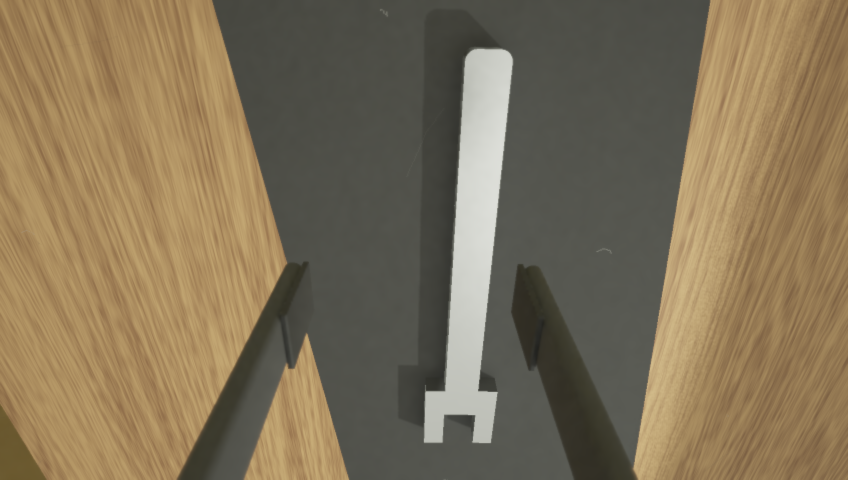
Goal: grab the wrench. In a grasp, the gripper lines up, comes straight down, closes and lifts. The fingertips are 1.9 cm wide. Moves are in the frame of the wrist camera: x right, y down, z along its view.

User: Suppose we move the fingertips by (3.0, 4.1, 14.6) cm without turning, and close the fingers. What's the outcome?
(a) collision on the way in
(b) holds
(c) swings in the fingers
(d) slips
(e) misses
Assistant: b

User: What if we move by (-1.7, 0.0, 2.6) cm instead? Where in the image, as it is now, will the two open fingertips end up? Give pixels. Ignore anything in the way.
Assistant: (283, 279) and (454, 281)

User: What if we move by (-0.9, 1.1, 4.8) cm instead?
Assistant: (318, 300) and (470, 301)

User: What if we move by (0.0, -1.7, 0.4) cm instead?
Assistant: (315, 232) and (511, 235)

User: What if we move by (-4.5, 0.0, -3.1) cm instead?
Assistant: (104, 298) and (363, 301)

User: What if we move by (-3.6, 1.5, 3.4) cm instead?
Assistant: (243, 315) and (407, 317)

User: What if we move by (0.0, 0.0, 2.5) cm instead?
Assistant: (328, 279) and (500, 281)

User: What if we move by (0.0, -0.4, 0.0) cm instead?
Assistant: (312, 272) and (513, 275)

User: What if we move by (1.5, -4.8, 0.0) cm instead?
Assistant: (359, 136) and (560, 140)
